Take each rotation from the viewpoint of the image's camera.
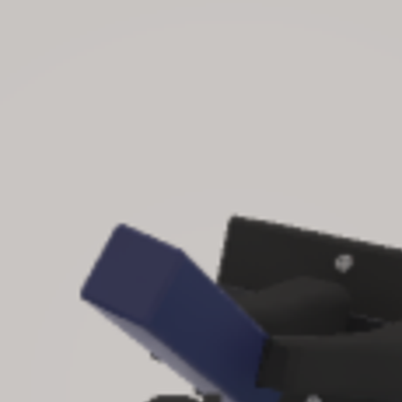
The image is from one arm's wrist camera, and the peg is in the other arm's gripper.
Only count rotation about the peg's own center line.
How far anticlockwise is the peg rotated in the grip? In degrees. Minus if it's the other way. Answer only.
-11
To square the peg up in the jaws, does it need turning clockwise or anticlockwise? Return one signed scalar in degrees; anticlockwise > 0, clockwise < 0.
11
